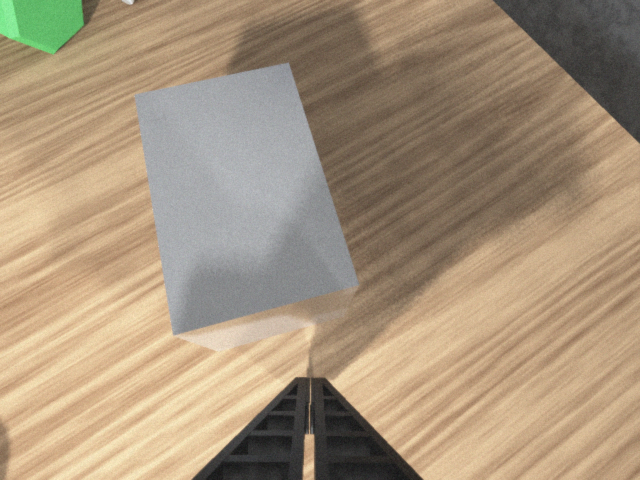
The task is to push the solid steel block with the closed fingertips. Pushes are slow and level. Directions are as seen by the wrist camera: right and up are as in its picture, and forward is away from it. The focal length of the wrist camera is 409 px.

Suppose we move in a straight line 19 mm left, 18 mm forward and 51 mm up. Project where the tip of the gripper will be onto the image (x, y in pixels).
[265, 254]

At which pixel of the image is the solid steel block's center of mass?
[250, 218]

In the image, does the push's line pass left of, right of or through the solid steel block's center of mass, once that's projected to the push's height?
Through it

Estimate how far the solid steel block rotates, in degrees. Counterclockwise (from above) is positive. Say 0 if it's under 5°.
0
